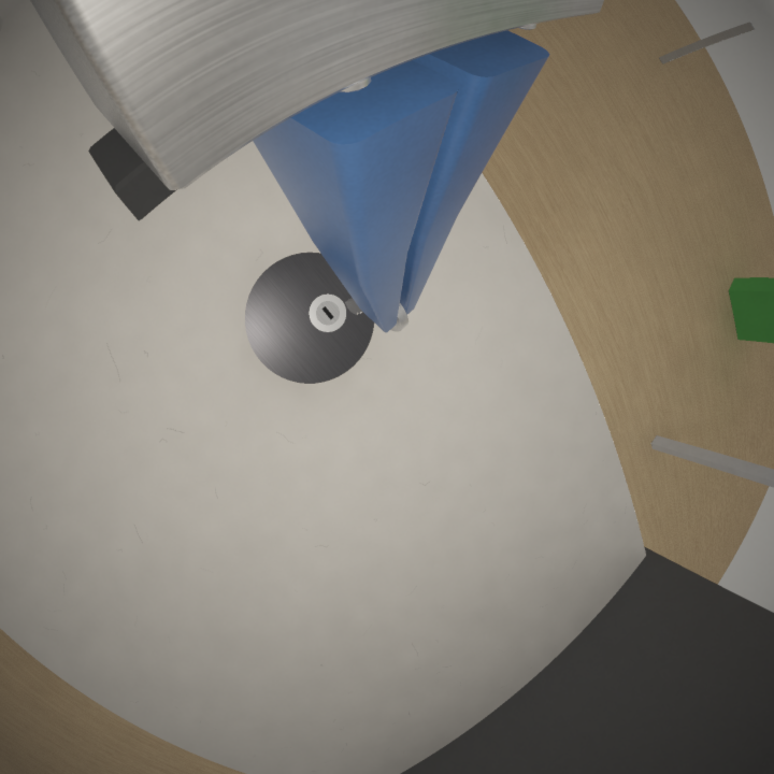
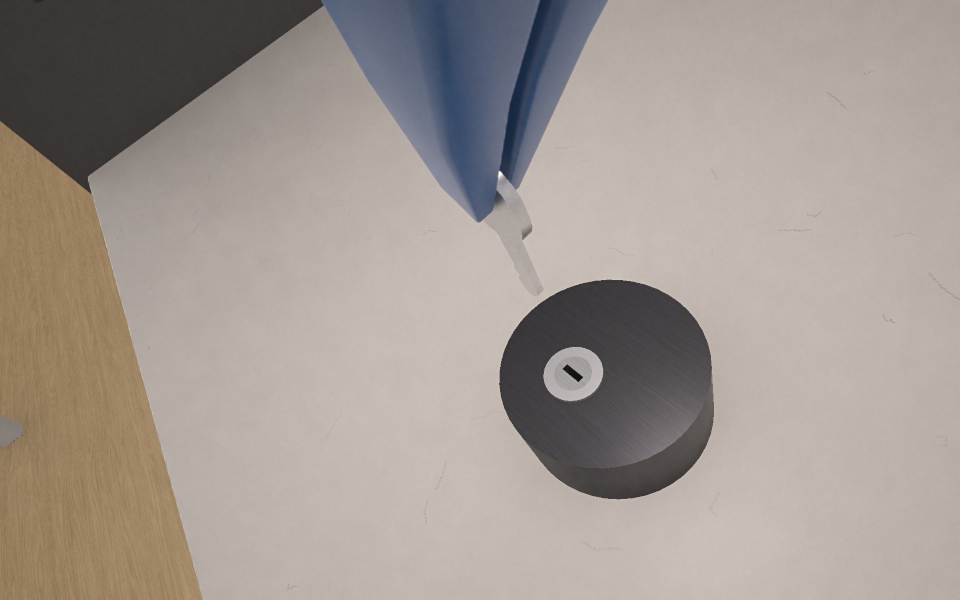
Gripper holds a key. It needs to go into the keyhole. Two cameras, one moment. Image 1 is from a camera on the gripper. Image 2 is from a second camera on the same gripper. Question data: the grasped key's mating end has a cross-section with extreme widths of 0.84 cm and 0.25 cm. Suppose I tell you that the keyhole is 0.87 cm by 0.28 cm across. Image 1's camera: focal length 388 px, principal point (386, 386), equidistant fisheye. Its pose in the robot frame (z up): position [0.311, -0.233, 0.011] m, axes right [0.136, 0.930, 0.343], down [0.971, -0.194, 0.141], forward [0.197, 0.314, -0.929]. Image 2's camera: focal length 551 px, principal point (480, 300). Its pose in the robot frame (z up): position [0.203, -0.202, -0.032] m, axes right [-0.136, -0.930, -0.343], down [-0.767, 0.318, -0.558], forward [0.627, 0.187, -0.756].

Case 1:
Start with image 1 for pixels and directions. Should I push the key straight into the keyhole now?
Yes. It's lined up and straight, so guide it straight in.
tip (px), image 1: (351, 308)
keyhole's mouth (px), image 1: (327, 313)
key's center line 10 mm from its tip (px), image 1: (356, 306)
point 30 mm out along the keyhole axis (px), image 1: (339, 310)
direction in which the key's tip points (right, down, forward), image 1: [-0.34, -0.14, 0.93]
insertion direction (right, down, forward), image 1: [-0.34, -0.14, 0.93]
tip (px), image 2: (534, 291)
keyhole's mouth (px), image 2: (572, 373)
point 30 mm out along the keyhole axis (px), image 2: (553, 332)
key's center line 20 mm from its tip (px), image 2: (514, 250)
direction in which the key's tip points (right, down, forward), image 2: [0.34, 0.56, 0.76]
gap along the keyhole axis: 54.1 mm
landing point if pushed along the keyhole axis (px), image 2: (572, 373)
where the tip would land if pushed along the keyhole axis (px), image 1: (327, 313)
